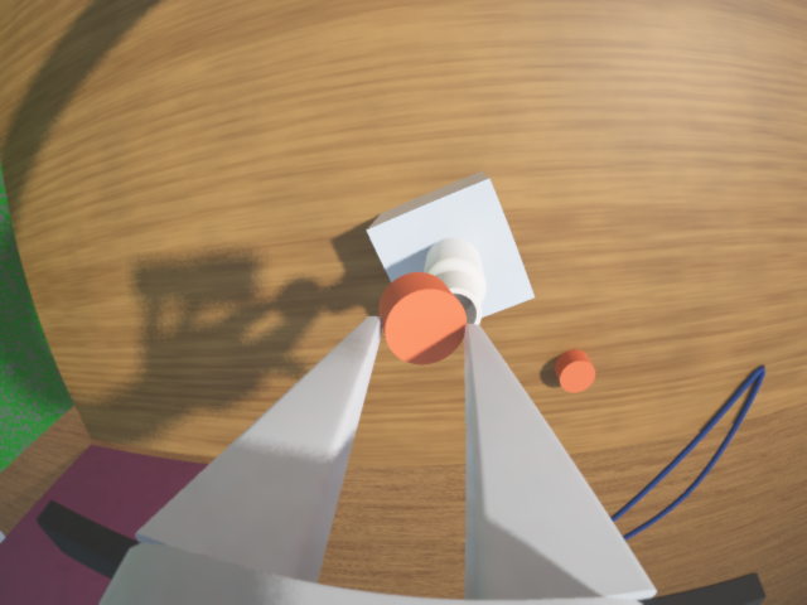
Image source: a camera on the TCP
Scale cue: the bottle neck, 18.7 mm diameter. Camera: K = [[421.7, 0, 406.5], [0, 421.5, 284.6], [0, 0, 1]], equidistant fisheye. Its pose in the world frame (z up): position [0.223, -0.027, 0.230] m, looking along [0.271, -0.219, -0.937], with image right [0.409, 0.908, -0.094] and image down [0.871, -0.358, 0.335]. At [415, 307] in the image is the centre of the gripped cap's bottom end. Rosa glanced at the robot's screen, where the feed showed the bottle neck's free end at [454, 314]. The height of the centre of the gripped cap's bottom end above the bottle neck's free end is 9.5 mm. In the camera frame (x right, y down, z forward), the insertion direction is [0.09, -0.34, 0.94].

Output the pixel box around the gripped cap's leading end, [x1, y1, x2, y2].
[378, 271, 452, 340]

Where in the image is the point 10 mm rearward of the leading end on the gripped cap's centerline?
[422, 320]

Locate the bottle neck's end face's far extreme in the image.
[452, 338]

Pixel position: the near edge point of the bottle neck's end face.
[456, 288]

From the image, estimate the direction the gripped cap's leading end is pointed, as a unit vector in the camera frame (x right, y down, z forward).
[-0.18, -0.34, 0.92]

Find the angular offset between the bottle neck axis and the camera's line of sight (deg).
23.6

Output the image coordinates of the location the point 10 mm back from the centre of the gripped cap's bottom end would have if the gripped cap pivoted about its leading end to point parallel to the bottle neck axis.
[413, 320]

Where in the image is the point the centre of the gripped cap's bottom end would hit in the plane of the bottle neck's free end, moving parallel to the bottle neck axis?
[417, 296]

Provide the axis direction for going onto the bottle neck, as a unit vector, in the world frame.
[0.00, 0.00, -1.00]

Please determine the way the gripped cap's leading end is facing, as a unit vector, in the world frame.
[-0.12, -0.25, -0.96]

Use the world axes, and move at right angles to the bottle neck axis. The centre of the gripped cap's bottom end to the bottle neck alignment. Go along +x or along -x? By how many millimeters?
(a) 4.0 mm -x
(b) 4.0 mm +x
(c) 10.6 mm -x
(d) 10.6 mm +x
d

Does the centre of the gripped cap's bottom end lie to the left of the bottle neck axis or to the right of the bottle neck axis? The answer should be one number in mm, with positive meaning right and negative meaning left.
-12.7

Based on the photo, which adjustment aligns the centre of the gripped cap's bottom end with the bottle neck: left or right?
right

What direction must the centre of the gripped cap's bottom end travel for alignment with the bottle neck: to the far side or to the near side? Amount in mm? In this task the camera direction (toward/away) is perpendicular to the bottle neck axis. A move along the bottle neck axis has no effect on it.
5.4 mm to the far side

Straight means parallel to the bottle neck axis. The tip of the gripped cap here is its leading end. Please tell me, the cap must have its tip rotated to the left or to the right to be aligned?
To the right.

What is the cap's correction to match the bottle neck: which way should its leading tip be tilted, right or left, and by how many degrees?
Right, 15.8 degrees

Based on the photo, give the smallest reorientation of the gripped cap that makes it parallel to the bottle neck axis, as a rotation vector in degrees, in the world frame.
[14, -7, 0]
